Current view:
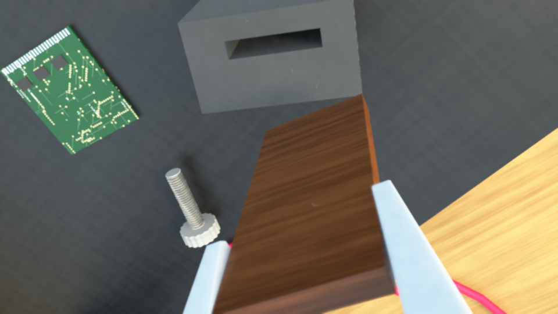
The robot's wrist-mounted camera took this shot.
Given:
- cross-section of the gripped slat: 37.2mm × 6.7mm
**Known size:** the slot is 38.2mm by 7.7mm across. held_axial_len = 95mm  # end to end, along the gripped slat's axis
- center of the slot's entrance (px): (273, 44)
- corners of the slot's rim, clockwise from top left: (224, 41), (320, 27), (322, 47), (228, 59)
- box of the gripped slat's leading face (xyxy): [266, 93, 368, 145]
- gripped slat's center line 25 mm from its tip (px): (313, 150)
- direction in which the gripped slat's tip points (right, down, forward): [0.10, -0.44, 0.89]
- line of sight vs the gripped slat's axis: 23°
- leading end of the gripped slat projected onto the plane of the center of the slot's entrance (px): (319, 90)
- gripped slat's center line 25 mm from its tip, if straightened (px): (313, 154)
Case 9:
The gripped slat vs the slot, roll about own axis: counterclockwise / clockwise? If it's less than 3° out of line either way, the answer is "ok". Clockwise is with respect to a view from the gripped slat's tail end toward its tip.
counterclockwise
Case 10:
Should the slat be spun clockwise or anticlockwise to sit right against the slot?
clockwise
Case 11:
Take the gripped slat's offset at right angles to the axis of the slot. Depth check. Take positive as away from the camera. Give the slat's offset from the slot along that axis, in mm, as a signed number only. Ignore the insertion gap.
+15.1
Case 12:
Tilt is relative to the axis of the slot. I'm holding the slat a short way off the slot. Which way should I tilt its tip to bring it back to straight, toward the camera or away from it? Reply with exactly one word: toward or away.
toward
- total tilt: 4°
